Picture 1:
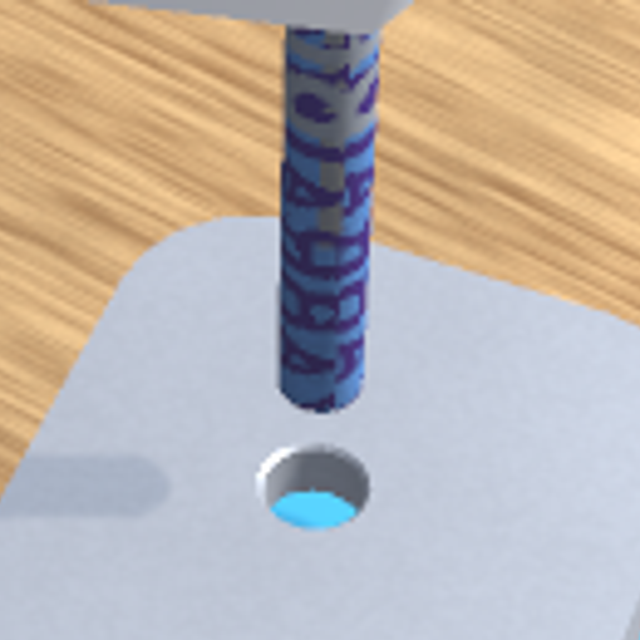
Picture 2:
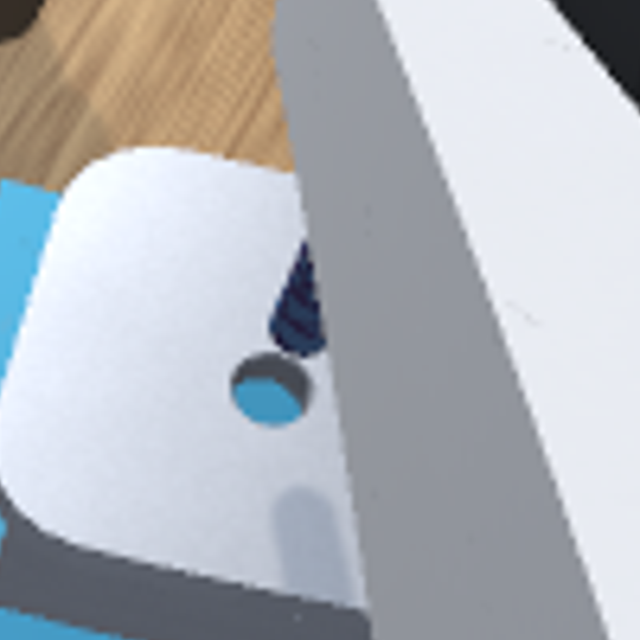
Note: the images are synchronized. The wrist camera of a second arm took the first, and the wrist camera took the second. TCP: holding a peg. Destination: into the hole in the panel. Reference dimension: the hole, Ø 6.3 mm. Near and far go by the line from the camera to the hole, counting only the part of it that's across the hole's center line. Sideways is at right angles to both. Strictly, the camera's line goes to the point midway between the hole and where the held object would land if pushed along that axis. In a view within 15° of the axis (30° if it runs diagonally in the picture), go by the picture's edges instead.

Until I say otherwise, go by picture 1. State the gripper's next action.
It's lined up and straight, so guide it straight in.
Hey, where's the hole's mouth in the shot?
(313, 486)
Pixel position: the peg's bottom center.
(319, 388)
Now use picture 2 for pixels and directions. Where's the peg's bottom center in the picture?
(298, 333)
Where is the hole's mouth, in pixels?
(273, 389)
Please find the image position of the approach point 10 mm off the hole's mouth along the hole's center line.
(303, 324)
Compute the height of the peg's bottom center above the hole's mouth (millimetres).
8.4 mm
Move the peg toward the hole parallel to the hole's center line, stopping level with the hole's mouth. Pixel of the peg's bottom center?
(273, 387)
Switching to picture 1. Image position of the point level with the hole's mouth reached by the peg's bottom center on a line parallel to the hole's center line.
(316, 486)
